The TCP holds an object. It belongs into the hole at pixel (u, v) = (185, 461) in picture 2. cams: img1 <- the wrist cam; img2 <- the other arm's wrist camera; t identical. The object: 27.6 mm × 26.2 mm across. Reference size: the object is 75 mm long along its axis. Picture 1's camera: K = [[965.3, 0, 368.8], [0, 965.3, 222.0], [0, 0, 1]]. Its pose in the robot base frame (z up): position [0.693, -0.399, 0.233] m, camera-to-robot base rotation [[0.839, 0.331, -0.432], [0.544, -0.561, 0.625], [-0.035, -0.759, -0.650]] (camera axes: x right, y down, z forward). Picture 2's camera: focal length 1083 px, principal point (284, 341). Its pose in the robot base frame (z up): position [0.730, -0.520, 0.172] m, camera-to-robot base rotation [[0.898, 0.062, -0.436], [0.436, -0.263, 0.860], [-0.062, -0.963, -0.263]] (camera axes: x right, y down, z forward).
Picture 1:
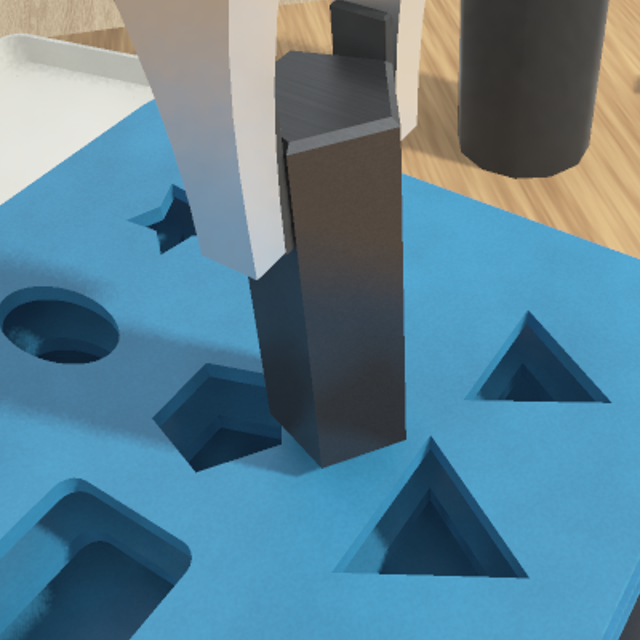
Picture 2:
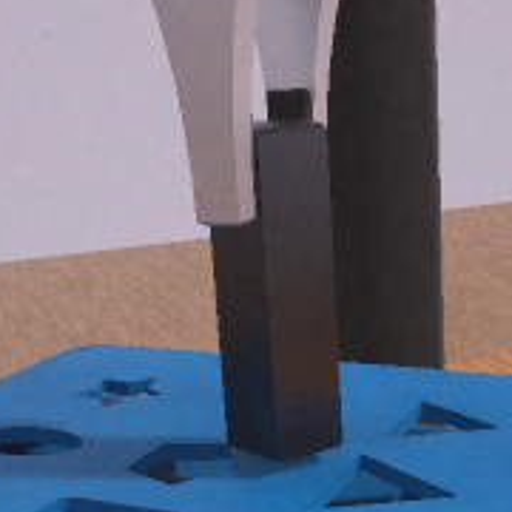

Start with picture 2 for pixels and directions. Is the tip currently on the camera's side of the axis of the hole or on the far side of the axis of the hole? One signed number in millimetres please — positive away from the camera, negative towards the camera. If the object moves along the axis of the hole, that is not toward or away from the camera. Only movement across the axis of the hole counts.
-2
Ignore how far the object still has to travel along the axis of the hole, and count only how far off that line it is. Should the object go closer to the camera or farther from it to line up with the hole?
Farther
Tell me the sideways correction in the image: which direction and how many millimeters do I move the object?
Left, 25 mm
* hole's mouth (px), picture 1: (223, 413)
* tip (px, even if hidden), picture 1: (343, 412)
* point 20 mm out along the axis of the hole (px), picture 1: (209, 347)
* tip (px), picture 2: (287, 441)
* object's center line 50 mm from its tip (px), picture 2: (274, 236)
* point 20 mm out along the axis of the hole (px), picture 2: (178, 382)
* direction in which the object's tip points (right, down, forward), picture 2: [0.06, 0.96, 0.26]
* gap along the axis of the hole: 3 mm
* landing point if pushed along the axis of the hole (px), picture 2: (288, 455)
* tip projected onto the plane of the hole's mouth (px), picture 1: (344, 423)
